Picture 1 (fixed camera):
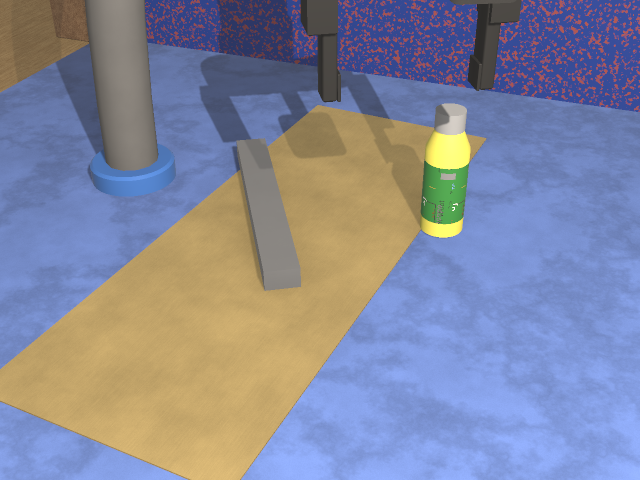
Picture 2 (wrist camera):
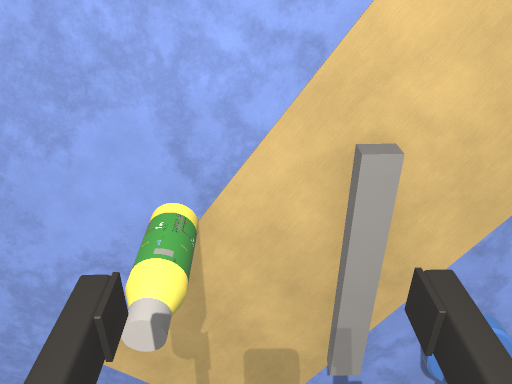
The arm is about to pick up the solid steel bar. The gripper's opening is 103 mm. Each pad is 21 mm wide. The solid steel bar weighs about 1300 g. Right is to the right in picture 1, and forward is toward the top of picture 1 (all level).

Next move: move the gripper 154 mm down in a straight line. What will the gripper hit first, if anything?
Nothing
